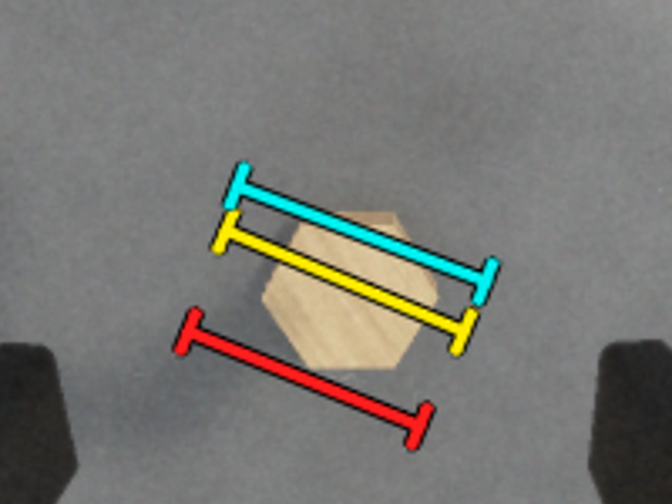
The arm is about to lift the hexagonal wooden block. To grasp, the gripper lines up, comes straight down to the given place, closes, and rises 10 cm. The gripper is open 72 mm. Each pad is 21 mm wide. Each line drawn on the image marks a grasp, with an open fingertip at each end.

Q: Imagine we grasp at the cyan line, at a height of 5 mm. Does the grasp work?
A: Yes.
